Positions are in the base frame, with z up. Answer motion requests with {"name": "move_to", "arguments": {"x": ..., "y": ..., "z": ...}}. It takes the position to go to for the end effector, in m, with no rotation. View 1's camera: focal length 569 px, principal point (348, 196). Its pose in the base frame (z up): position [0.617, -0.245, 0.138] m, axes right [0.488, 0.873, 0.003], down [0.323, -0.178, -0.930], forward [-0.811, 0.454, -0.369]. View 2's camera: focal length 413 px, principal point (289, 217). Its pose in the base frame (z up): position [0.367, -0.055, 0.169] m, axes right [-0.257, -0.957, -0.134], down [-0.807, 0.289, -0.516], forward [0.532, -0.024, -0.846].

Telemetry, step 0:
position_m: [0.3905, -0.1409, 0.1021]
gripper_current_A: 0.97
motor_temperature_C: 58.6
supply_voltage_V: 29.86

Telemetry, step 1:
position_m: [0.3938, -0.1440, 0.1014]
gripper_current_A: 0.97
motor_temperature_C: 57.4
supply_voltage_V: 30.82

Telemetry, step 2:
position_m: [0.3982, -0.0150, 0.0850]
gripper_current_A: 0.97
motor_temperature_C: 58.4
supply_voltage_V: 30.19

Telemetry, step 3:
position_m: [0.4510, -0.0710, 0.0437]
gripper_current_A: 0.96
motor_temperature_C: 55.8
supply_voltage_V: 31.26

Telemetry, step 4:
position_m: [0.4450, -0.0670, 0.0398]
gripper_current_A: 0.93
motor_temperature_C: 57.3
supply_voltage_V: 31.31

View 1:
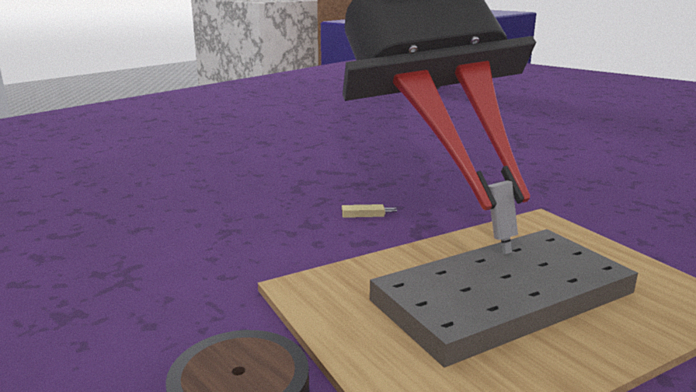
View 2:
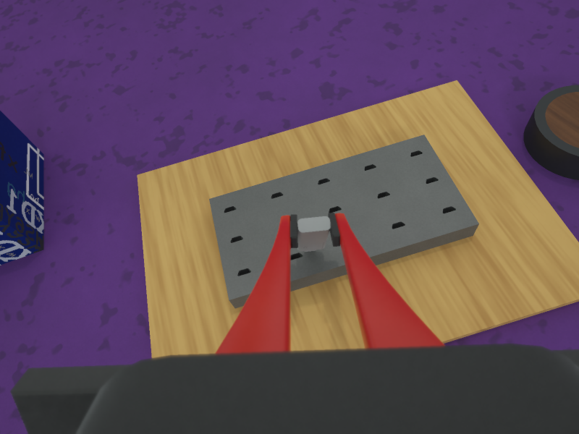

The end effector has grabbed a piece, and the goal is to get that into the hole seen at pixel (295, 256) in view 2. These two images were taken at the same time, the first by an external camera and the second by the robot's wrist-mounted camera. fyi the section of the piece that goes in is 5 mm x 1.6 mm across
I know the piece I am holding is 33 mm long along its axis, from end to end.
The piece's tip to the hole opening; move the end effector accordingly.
{"name": "move_to", "arguments": {"x": 0.4443, "y": -0.0605, "z": 0.0392}}
